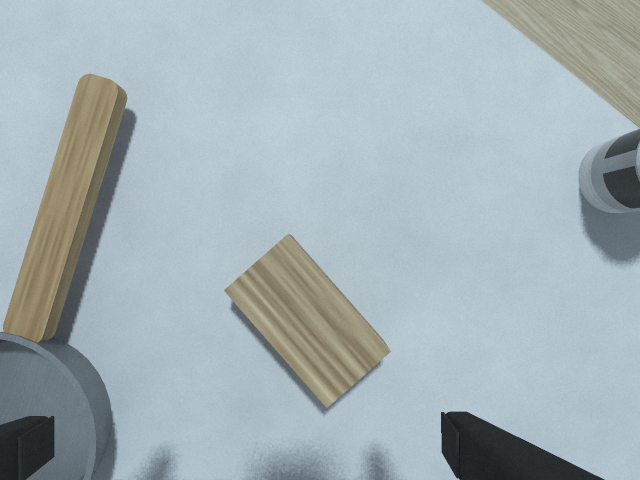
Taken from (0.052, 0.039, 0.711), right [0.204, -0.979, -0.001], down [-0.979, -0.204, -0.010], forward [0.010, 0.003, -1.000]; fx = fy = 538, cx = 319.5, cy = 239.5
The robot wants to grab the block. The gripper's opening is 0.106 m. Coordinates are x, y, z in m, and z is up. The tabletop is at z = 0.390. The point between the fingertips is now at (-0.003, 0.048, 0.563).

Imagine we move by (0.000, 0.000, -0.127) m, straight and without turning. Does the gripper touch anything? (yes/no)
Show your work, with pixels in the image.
Path of the gripper's tip: (247, 434) to (281, 346)
Height above the table: 0.173 m to 0.046 m
Nothing is in the way.
Answer: no

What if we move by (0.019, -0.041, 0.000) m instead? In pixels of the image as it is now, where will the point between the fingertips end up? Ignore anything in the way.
(408, 395)

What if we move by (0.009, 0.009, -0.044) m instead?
(244, 361)

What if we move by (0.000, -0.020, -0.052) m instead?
(318, 396)

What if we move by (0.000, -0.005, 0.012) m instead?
(259, 455)

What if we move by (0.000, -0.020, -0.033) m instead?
(319, 411)

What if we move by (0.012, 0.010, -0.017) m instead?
(232, 368)

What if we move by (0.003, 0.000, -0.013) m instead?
(256, 408)

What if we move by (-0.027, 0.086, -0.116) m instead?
(96, 369)
